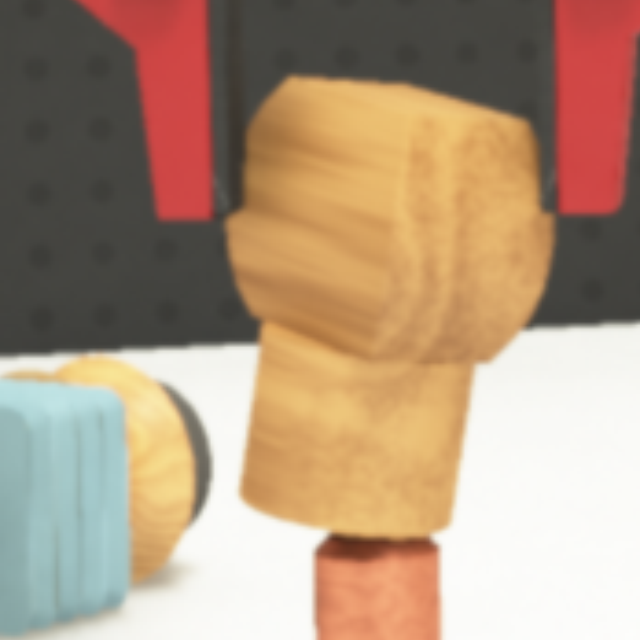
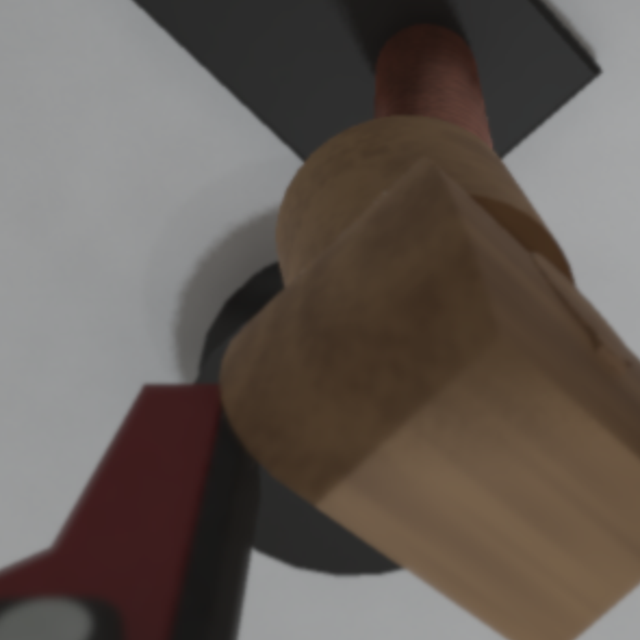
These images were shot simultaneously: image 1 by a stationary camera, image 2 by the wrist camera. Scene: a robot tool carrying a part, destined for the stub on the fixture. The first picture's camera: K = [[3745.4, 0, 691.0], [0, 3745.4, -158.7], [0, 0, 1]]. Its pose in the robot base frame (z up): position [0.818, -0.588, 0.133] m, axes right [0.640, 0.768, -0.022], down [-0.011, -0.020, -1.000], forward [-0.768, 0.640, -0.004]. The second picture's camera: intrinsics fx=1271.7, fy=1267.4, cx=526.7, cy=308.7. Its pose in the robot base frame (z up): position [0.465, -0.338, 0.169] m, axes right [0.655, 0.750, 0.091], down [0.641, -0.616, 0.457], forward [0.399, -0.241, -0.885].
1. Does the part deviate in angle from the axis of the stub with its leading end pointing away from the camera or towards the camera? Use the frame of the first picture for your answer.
away

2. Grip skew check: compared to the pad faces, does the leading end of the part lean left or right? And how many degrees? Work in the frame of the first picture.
left, 10°

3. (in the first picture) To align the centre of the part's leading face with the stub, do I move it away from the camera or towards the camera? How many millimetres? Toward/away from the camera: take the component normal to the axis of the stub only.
towards, 2.8 mm

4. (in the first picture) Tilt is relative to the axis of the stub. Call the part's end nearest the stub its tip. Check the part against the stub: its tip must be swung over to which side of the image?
Right

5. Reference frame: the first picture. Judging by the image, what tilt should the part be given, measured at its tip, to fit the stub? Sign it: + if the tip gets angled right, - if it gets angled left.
10°

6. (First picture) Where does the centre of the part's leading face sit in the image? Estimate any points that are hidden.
(344, 510)

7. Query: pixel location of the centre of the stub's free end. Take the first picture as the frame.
(376, 533)

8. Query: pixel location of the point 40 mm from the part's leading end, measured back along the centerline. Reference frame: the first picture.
(402, 126)

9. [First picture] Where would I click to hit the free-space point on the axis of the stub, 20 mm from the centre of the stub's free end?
(371, 338)

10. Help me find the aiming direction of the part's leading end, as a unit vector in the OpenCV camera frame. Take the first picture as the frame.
[-0.15, 0.99, 0.03]

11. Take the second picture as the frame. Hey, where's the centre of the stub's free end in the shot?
(439, 244)

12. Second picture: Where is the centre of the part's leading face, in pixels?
(400, 231)

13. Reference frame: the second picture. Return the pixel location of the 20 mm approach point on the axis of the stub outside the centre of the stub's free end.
(446, 348)

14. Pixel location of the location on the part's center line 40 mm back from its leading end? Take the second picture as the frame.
(512, 488)

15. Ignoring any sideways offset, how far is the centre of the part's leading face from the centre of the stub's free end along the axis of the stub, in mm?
2.1 mm

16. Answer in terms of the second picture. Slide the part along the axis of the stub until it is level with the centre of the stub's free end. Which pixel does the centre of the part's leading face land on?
(400, 222)

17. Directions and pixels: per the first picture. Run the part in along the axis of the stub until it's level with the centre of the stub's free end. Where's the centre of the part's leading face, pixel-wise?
(345, 530)

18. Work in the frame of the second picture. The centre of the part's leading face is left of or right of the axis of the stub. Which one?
left
